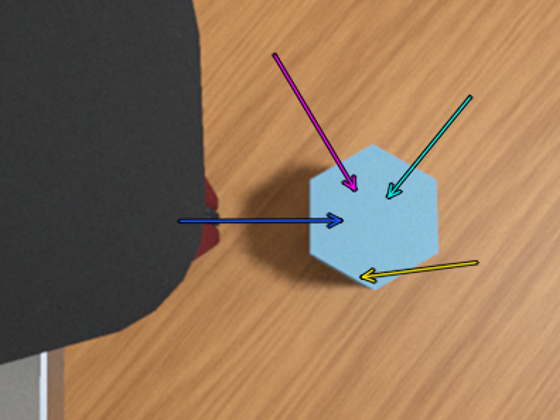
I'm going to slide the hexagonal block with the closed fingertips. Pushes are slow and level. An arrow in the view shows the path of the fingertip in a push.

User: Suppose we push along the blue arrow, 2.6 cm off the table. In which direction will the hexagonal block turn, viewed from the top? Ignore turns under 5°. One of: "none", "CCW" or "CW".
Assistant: none

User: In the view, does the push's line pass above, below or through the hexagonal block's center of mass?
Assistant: Through it

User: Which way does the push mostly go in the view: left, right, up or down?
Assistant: right

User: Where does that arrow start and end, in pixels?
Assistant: From (179, 221) to (340, 220)
